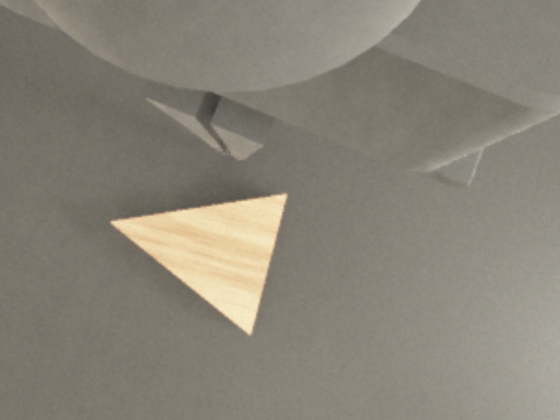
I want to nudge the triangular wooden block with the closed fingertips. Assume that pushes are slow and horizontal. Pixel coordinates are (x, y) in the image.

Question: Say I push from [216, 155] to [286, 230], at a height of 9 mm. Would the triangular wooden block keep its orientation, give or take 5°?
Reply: No.
